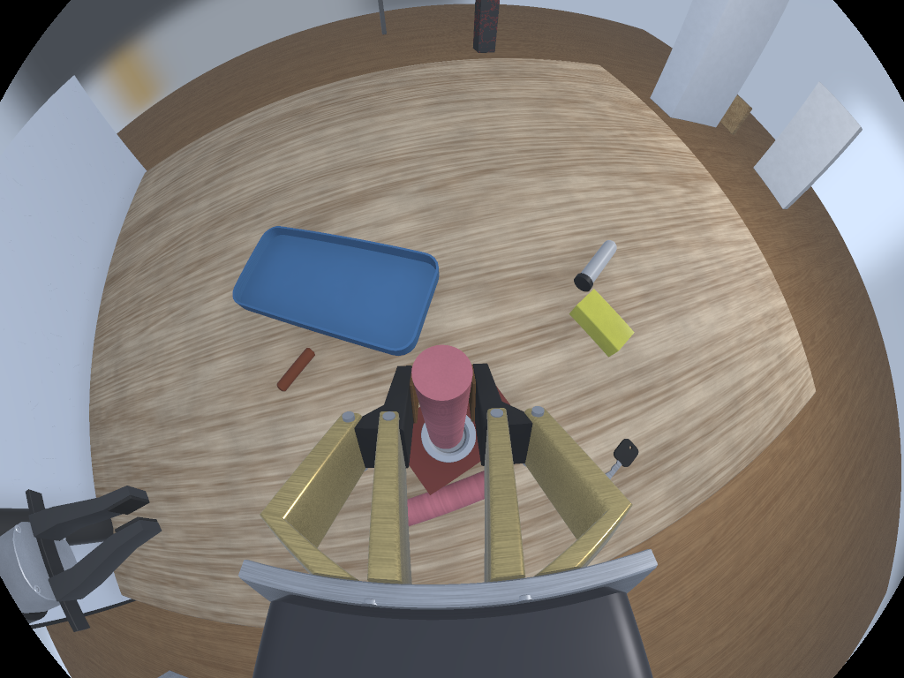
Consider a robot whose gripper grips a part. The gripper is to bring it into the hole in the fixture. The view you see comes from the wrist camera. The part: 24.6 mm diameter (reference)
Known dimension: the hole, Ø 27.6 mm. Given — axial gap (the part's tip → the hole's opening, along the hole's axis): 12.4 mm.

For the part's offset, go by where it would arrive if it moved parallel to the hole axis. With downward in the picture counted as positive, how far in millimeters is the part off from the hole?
-1.9 mm
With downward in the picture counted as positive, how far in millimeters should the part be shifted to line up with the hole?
+1.9 mm
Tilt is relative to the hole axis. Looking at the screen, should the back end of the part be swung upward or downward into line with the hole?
downward
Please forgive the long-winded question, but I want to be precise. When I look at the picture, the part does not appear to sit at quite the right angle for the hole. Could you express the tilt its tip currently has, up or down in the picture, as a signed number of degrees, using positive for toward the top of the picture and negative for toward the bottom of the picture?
-11°
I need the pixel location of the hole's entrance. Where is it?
(448, 435)
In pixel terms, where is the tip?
(445, 432)
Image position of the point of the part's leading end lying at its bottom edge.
(445, 449)
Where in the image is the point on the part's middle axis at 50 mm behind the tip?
(444, 412)
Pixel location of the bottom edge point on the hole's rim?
(448, 453)
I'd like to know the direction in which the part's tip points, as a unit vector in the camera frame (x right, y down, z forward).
[0.00, 0.50, 0.87]
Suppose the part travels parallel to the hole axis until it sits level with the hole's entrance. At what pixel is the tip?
(446, 432)
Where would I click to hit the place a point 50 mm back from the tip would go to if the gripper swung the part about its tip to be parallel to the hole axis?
(444, 429)
